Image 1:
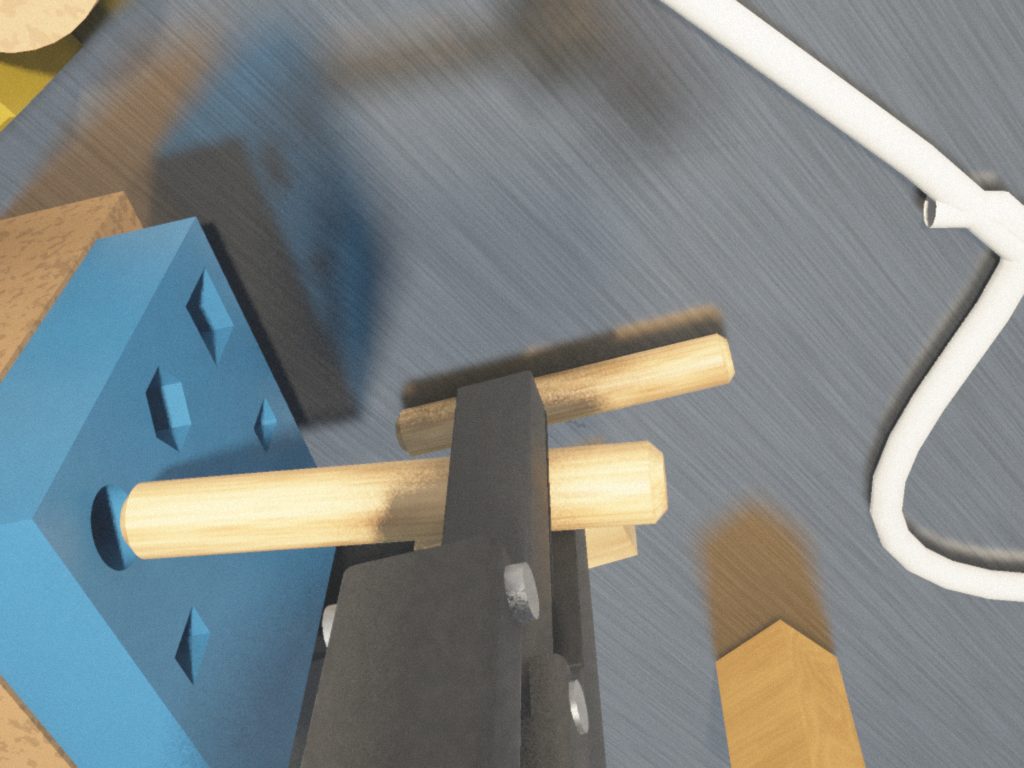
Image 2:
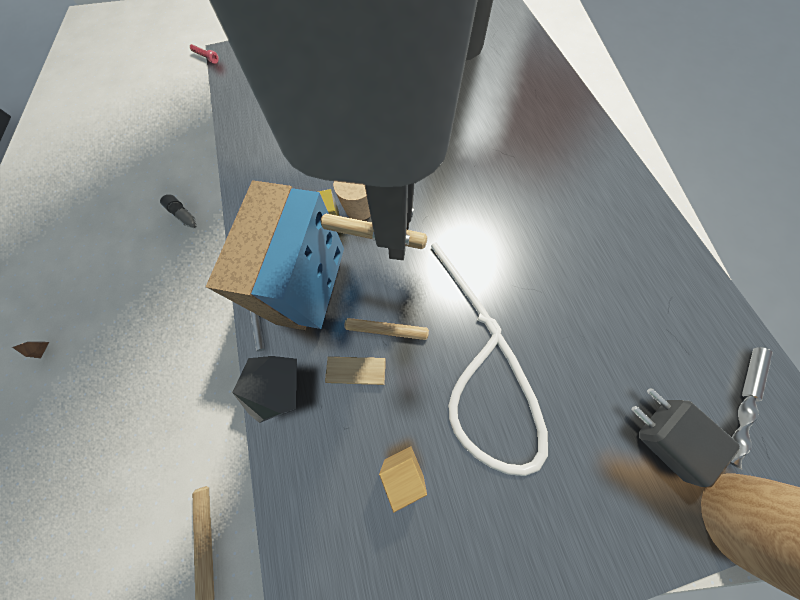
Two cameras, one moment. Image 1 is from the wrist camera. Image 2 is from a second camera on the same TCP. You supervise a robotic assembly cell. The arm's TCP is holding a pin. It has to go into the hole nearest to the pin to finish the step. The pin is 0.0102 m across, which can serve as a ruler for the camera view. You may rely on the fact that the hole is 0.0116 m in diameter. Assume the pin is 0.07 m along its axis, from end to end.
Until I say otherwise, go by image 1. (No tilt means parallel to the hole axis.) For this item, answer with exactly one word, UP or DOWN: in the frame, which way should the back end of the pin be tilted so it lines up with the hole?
UP
